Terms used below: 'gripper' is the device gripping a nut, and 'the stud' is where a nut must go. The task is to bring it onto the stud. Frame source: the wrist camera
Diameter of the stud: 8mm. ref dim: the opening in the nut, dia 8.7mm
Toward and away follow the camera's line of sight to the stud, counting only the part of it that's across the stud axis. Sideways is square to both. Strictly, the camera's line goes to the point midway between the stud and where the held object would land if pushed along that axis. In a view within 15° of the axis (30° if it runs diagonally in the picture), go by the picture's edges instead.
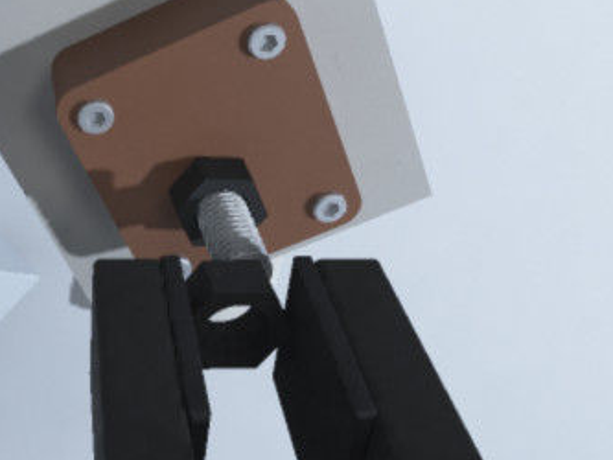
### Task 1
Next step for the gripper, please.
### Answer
Move the nut 3.9 mm to the right and 3.2 mm away from the viewer. Then push it straight on.

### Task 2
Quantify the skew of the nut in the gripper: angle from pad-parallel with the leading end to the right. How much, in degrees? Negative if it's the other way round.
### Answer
-4

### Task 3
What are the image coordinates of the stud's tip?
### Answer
x=246, y=275

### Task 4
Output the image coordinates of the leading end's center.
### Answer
x=223, y=296

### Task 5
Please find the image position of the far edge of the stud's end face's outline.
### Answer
x=253, y=294

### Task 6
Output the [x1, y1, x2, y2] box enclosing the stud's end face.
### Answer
[219, 253, 273, 296]

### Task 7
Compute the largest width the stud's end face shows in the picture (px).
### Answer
55

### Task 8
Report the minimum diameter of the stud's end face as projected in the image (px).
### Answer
41

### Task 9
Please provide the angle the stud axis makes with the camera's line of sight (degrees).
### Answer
42

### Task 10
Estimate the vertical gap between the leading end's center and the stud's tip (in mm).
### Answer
5.9

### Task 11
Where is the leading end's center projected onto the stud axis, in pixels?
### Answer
x=257, y=303

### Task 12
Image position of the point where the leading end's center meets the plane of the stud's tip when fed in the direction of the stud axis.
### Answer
x=213, y=268

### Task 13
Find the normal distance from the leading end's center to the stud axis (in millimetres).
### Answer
5.1
